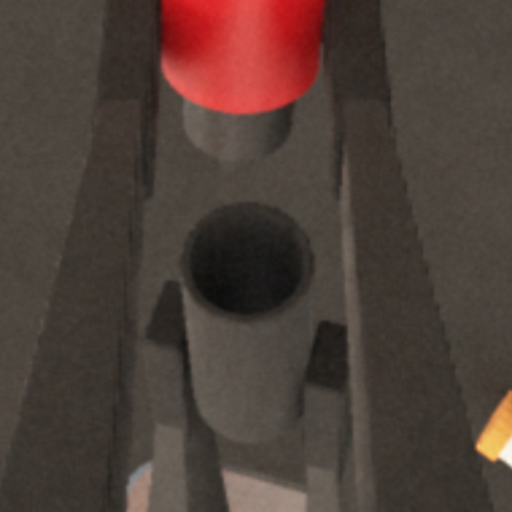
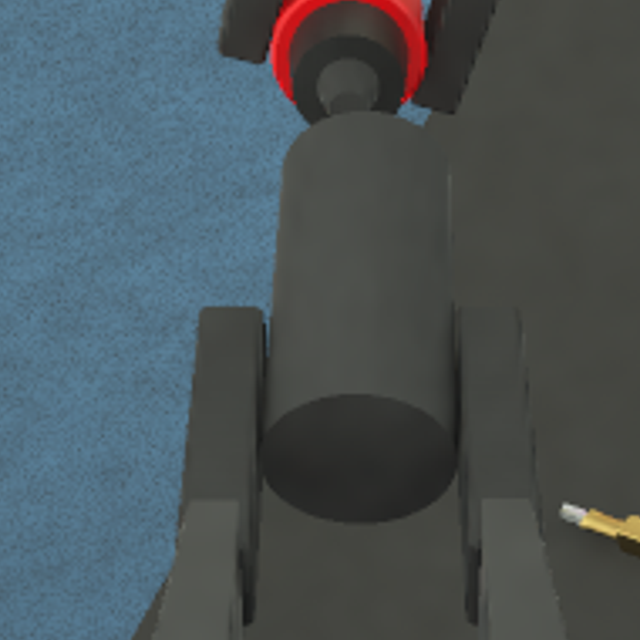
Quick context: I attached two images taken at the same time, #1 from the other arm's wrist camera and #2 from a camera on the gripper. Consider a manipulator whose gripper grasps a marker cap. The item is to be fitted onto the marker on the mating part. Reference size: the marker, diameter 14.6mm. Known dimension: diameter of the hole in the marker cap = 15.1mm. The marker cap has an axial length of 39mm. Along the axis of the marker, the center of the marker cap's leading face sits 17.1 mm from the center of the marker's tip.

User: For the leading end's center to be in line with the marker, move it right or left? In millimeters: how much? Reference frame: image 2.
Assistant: 2.0 mm left
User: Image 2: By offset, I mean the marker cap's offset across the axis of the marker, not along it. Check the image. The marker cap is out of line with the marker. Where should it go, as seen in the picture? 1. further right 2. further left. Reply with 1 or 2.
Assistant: 2
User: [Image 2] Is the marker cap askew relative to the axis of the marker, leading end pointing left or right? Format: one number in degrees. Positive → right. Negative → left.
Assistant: 1
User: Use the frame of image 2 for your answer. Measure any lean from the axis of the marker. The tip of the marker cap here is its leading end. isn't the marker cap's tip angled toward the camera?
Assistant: yes
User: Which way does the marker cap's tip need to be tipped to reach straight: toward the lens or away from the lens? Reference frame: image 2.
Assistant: Away from the lens, by 15°.
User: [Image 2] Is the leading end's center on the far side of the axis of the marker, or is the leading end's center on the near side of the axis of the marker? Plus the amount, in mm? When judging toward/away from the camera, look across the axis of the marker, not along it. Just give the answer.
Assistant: 0.1 mm to the near side
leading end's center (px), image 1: (246, 260)
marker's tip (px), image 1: (236, 160)
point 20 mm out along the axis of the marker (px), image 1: (231, 272)
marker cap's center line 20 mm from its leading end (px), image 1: (249, 328)
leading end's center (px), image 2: (366, 174)
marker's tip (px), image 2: (348, 109)
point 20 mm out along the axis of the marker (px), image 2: (347, 187)
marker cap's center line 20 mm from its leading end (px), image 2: (362, 310)
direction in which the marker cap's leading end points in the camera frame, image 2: [0.02, -0.65, 0.76]
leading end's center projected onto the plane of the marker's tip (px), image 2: (365, 109)
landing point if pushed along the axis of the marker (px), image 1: (251, 164)
